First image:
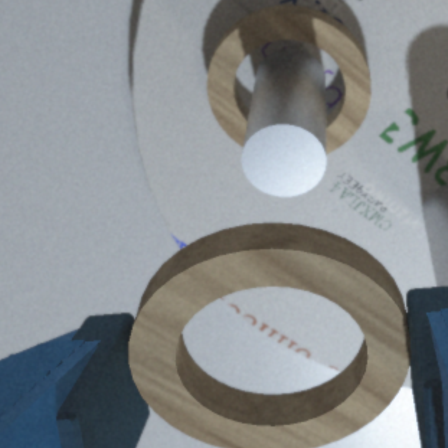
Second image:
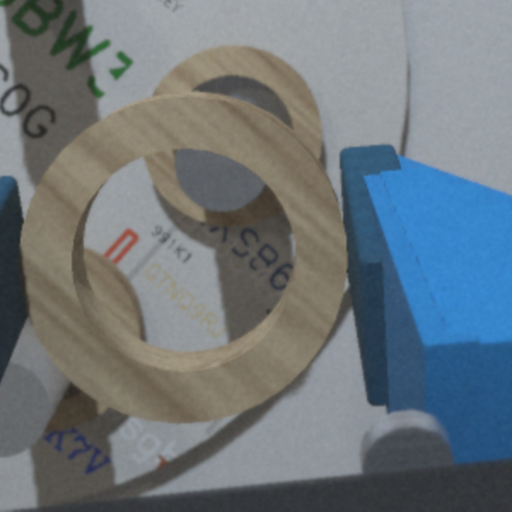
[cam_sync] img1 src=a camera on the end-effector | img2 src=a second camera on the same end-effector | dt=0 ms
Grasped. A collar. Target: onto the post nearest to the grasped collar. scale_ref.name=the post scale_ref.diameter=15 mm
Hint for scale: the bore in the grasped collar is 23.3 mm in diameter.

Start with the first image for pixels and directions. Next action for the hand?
It's lined up and straight, so slide it straight on.
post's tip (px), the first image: (284, 161)
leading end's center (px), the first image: (274, 329)
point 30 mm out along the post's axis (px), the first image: (275, 267)
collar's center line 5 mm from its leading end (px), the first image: (273, 358)
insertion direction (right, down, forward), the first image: [-0.09, -0.51, 0.86]
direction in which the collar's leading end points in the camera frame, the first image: [-0.10, -0.51, 0.86]
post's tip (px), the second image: (222, 164)
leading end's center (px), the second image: (190, 245)
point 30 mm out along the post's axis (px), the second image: (207, 208)
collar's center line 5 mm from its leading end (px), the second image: (184, 258)
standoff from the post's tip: 4.40 cm
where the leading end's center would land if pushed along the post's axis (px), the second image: (217, 170)
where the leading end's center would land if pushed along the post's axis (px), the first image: (288, 156)
